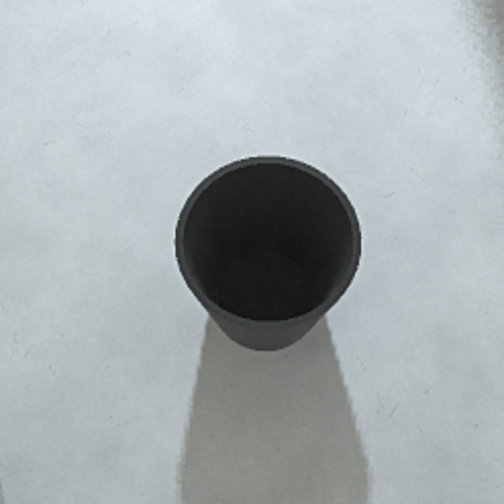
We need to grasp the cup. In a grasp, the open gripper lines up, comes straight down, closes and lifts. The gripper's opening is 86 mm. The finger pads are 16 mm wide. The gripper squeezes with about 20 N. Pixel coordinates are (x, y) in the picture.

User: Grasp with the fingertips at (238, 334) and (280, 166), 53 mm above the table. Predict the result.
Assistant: A finger hits the cup on the way in.
